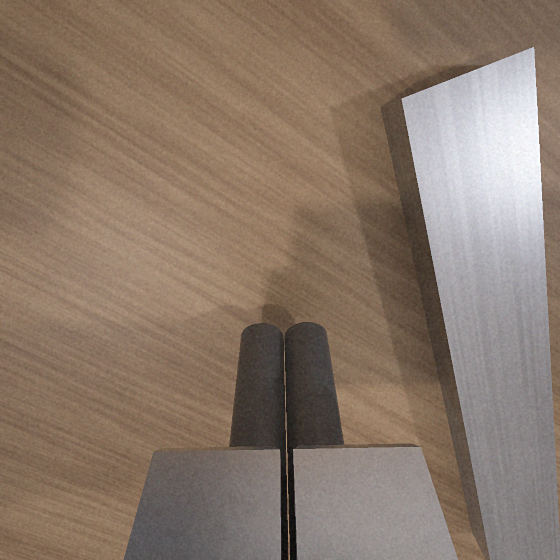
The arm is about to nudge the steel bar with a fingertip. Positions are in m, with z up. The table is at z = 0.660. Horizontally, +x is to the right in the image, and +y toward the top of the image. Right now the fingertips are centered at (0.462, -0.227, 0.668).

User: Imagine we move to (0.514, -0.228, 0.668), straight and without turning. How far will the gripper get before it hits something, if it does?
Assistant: About 0.031 m
